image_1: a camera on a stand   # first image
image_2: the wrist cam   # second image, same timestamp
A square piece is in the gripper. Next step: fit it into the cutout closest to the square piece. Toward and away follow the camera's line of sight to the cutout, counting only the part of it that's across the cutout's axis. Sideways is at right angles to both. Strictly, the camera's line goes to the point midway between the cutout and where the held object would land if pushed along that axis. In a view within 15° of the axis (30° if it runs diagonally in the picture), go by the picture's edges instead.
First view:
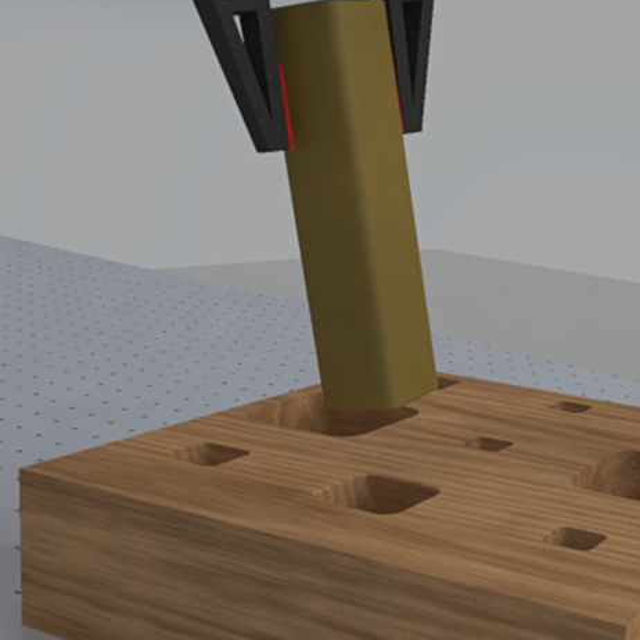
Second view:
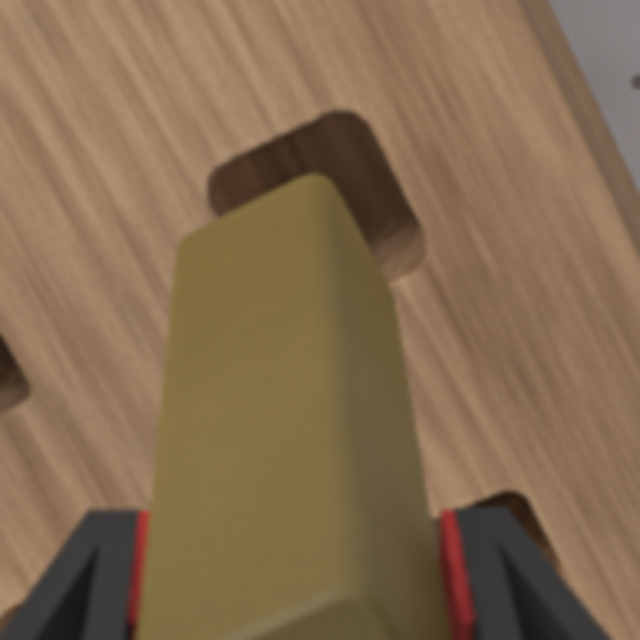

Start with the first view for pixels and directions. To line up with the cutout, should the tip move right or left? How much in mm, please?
0 mm

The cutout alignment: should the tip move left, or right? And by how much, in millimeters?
0 mm

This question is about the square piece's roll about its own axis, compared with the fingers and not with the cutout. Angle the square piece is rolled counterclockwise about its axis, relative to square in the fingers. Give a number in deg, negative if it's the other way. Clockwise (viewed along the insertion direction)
+28

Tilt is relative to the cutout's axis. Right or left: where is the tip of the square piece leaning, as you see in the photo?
right

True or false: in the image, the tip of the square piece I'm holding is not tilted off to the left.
True
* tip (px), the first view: [382, 398]
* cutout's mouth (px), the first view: [377, 492]
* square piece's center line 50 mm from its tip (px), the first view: [348, 173]
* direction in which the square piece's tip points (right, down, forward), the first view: [0.11, 0.97, 0.19]
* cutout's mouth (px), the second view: [316, 219]
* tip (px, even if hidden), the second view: [285, 276]
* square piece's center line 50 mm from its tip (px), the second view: [294, 496]
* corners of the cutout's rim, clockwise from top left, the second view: [195, 177], [357, 99], [438, 262], [278, 334]
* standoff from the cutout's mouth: 22 mm
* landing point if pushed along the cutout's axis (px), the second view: [310, 222]
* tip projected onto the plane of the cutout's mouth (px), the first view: [379, 492]
